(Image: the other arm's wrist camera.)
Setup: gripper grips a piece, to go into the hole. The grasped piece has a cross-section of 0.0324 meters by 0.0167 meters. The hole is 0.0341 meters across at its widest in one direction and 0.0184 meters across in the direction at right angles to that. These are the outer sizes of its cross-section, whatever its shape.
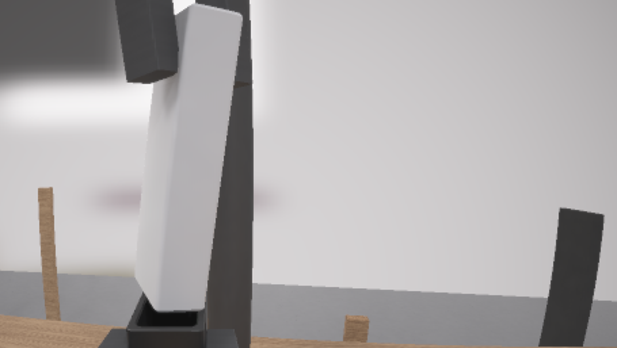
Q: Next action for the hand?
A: Tilt the piece's rear end 7° to the left, pivoting on its tip. Twist it 22° clockwise, as seen from its rear end. Shift the piece 1 mm to the right and 6 mm toward the viewer. Then push it straight in.

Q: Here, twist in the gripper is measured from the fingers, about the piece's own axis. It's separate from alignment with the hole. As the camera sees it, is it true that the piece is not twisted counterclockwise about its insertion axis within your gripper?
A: Yes

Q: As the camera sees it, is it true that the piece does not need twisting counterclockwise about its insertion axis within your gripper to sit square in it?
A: No

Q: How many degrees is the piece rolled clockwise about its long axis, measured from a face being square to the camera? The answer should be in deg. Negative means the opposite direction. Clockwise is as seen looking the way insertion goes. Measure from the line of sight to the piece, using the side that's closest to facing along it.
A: -18

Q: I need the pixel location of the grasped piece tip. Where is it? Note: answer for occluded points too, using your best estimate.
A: [166, 294]

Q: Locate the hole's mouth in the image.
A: [170, 305]

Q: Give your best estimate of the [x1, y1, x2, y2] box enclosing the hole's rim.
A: [135, 287, 200, 326]

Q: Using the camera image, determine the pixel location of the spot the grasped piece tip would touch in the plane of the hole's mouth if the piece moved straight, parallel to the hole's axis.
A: [166, 299]

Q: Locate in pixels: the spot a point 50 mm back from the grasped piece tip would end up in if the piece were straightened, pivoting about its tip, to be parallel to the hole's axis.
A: [162, 147]
